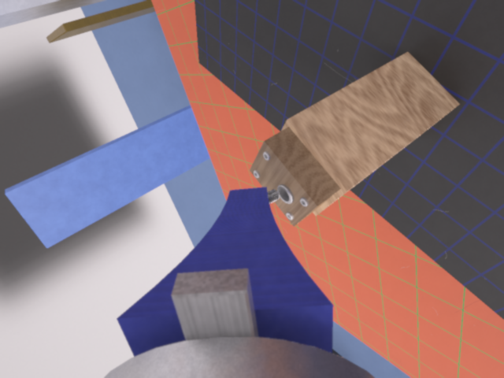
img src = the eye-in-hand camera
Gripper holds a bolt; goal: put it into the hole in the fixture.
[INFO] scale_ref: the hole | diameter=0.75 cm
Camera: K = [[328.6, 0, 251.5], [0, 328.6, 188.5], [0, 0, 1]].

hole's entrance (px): [284, 195]
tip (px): [275, 194]
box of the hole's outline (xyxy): [278, 188, 289, 201]
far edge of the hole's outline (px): [281, 197]
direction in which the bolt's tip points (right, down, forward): [0.78, -0.38, 0.49]
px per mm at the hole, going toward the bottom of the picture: 2.0
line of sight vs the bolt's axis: 57 degrees
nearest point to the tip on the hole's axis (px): [281, 196]
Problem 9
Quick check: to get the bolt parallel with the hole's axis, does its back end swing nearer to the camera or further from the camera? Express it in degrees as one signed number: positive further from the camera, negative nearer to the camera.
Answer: 5
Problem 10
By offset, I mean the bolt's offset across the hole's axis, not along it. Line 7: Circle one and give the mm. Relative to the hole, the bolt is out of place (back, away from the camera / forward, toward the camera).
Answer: Back, away from the camera, 3 mm
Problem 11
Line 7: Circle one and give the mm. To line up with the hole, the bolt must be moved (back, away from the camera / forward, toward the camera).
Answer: Forward, toward the camera, 3 mm
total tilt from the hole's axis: 8 degrees
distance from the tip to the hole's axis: 4 mm
